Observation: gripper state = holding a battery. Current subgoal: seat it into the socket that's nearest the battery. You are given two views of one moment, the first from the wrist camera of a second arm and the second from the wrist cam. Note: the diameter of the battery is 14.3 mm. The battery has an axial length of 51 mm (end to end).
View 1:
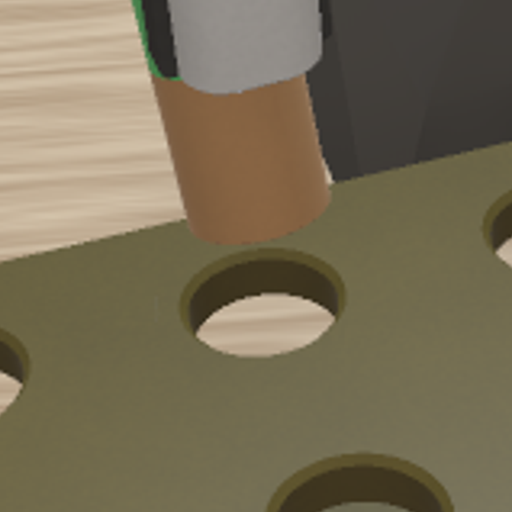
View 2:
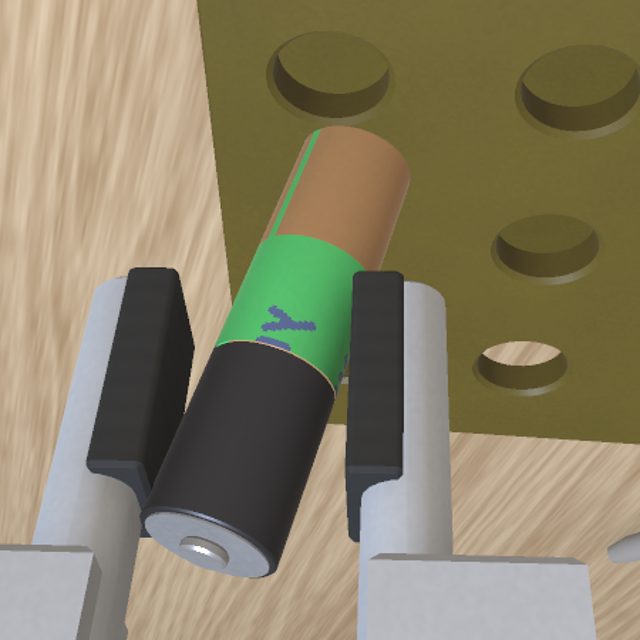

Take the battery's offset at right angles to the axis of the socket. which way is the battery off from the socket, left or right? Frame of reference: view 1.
right
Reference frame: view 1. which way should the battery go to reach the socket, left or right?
left
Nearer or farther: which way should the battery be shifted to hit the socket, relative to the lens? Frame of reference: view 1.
Farther
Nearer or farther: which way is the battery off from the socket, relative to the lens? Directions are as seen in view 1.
Nearer
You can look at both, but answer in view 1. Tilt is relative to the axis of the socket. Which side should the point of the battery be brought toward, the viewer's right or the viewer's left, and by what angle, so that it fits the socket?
The viewer's left, 6°
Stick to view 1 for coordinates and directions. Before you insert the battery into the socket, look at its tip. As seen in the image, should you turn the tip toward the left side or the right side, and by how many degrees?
The left side, 6 degrees
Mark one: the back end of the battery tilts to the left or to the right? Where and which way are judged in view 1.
left
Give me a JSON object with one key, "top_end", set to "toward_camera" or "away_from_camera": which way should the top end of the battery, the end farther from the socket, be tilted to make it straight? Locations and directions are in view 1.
{"top_end": "toward_camera"}
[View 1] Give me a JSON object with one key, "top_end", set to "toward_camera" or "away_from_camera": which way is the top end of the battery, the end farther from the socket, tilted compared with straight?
{"top_end": "away_from_camera"}
